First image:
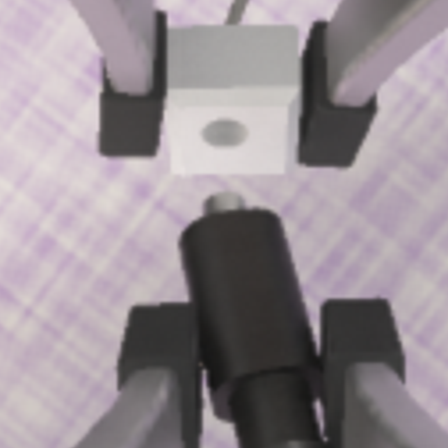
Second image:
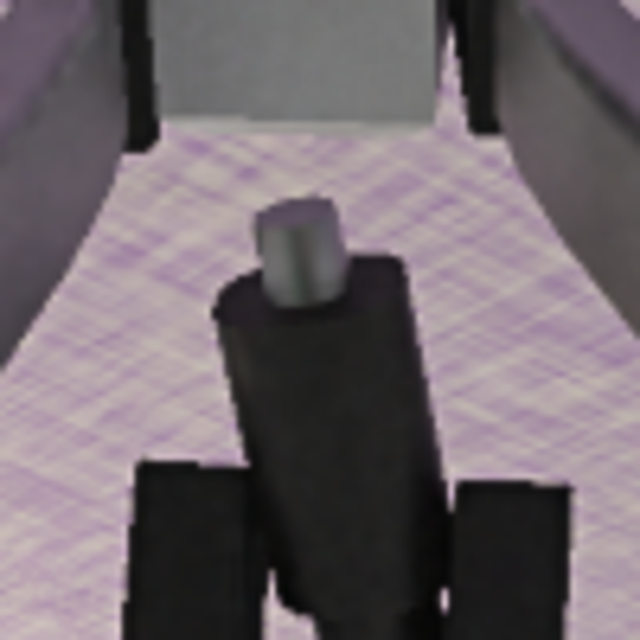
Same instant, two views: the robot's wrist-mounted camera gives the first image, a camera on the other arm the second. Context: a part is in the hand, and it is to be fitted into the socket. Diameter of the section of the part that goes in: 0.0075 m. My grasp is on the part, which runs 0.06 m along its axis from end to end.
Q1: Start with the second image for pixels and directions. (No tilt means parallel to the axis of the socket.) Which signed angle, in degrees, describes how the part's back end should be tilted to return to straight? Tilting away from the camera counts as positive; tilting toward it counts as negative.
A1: +6°

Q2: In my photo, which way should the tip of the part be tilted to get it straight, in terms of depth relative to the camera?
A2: Toward the camera

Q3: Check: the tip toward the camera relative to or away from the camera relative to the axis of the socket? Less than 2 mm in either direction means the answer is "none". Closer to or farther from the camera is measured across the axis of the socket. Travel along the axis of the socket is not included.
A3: away

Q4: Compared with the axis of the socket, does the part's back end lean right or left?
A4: right

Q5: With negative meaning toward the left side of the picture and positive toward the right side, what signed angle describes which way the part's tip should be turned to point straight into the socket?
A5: +10°
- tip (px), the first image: (222, 205)
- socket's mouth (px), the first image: (225, 134)
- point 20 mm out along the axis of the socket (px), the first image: (225, 235)
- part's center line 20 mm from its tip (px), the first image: (247, 305)
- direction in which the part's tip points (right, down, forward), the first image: [-0.20, -0.86, 0.47]
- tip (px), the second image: (293, 212)
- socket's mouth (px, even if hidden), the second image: (290, 99)
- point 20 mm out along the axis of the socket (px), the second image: (296, 315)
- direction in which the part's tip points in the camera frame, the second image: [-0.19, -0.95, -0.24]
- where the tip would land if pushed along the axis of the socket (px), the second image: (290, 82)
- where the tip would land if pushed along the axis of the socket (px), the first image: (222, 146)
